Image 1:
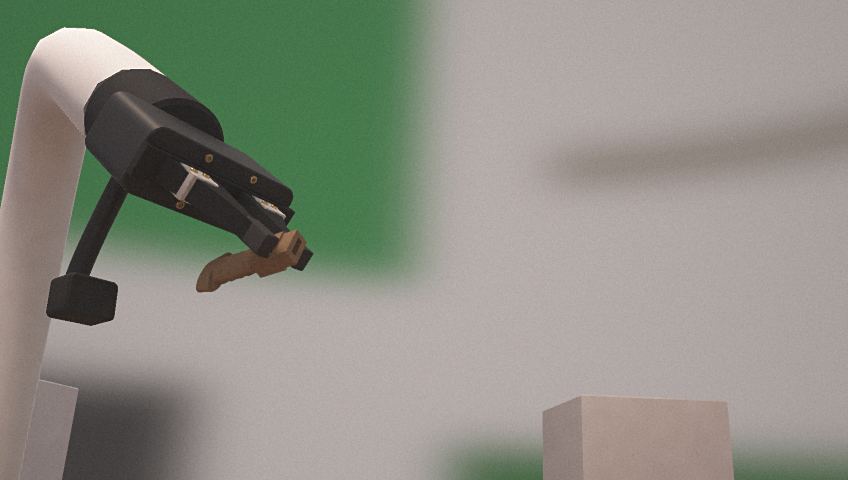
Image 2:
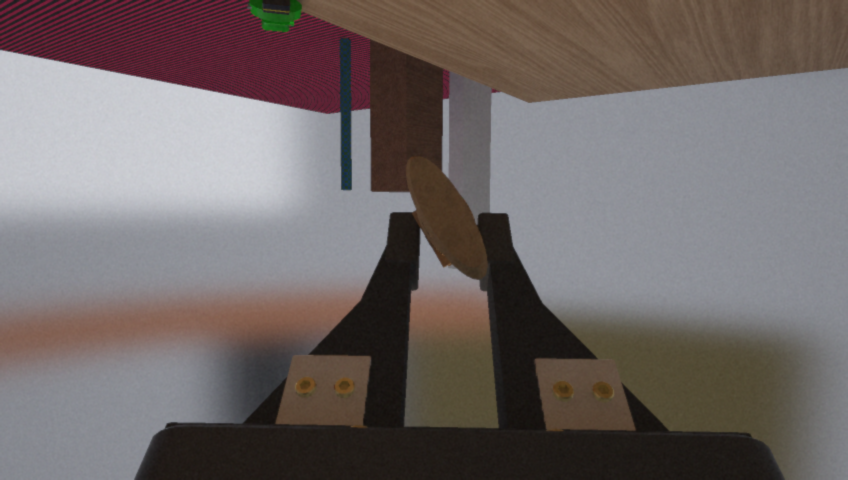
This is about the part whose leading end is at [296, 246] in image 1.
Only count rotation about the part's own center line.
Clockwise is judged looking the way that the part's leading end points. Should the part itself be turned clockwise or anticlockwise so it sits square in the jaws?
Clockwise

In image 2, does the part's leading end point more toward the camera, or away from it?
Away

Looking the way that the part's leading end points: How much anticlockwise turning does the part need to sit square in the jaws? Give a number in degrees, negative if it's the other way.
-30

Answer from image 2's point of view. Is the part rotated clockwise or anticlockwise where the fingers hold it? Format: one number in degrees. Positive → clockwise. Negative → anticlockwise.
-30

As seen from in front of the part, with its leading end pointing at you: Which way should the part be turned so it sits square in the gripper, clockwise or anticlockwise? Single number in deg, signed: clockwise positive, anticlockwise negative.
-30
